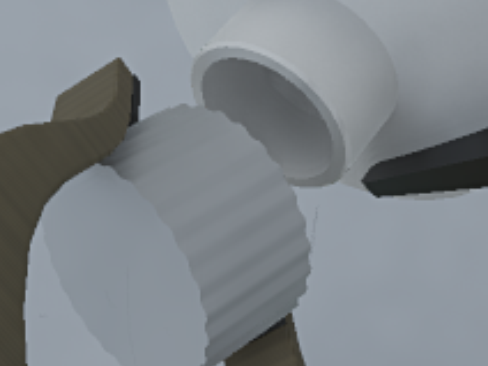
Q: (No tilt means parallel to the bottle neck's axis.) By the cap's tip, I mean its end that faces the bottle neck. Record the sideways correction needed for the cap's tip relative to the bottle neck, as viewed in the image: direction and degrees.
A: Left, 16°

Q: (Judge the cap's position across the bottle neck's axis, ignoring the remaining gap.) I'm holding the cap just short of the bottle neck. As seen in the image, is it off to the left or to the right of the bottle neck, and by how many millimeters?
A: To the right, 4.3 mm

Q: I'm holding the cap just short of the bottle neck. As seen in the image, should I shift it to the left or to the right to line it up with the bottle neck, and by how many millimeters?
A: To the left, 4.3 mm

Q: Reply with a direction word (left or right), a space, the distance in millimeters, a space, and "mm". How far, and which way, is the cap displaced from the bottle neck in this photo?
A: right 4.3 mm

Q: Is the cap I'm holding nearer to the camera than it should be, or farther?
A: It's farther than it should be.

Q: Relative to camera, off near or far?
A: Far

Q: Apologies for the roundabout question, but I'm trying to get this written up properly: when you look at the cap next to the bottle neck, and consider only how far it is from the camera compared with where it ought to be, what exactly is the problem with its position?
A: It's too far from the camera

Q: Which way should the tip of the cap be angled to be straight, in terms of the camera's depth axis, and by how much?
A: Toward the camera, 11°
